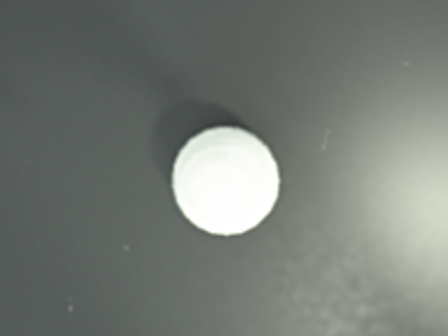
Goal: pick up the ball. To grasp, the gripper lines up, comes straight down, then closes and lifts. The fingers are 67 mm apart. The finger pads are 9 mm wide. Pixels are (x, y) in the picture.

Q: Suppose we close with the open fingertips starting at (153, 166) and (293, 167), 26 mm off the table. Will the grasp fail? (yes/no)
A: no
